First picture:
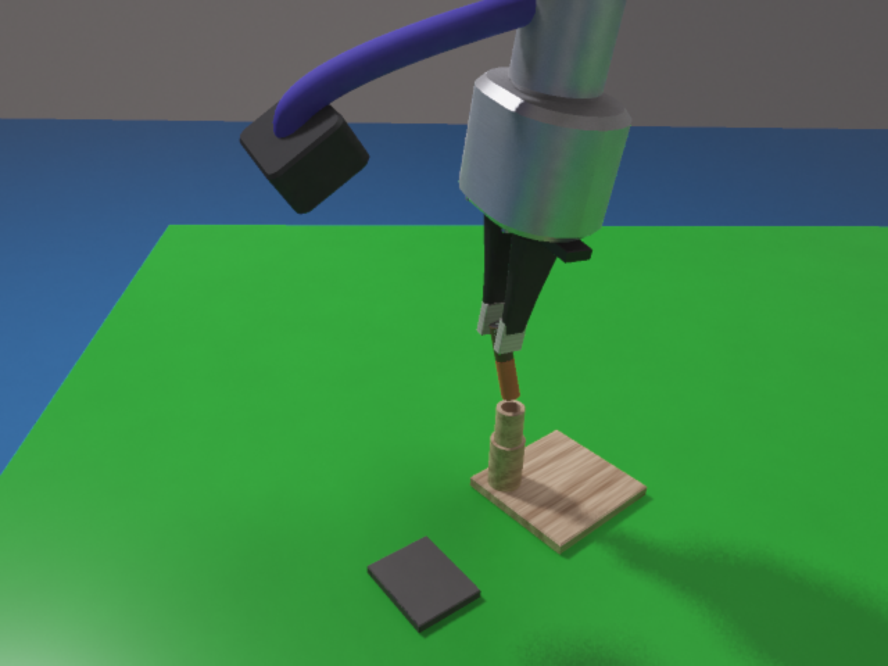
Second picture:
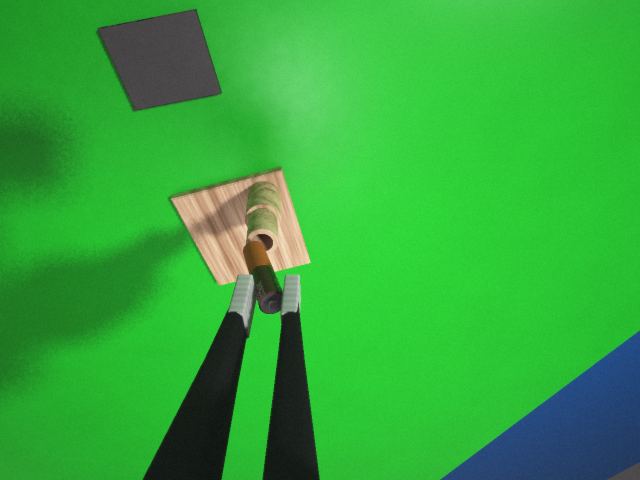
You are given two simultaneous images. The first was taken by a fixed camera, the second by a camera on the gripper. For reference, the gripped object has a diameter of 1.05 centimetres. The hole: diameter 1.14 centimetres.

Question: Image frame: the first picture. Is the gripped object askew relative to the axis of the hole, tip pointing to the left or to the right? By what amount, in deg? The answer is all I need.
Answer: Right, 13 deg
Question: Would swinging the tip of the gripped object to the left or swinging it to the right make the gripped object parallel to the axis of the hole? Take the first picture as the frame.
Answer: Left
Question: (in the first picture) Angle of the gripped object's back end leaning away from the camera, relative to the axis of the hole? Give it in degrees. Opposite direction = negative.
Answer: 6
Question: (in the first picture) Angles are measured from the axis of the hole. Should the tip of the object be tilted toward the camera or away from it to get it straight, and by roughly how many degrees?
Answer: Away from the camera, 6°
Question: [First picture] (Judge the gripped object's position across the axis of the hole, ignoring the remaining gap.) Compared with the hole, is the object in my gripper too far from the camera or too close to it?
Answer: It's too close to the camera.
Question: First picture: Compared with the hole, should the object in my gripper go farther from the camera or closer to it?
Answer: It should go farther from the camera.
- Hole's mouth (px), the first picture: (510, 407)
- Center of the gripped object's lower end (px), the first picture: (511, 396)
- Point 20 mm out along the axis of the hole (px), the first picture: (513, 377)
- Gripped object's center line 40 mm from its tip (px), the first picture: (499, 330)
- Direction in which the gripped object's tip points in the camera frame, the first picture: [0.19, 0.91, 0.37]
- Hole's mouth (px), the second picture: (262, 242)
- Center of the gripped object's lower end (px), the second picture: (253, 250)
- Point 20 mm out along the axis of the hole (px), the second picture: (261, 267)
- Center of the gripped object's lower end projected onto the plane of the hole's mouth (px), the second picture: (254, 238)
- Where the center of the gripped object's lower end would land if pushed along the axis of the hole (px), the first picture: (509, 411)
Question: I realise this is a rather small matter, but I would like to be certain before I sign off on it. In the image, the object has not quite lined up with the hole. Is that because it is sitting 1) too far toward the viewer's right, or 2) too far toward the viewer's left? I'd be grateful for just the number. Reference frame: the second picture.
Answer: 2
